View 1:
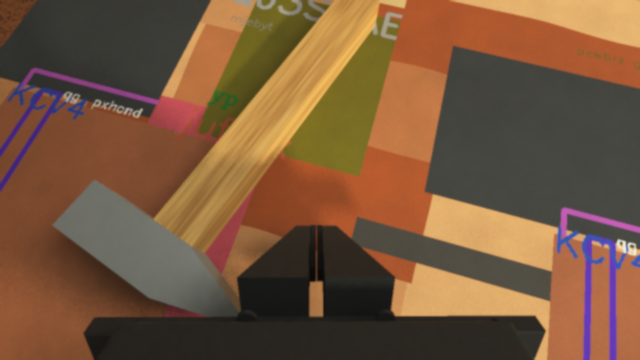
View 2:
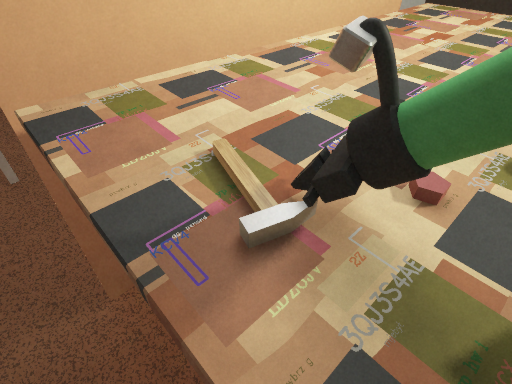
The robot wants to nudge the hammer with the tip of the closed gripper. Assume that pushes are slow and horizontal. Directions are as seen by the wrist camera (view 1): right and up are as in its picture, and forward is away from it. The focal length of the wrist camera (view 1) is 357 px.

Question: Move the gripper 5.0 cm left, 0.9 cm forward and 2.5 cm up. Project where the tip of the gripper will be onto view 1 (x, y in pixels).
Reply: [195, 168]

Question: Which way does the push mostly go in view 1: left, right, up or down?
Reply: left

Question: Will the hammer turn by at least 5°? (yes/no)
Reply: yes

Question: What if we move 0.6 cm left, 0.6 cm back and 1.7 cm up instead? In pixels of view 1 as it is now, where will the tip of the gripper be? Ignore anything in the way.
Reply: [298, 188]
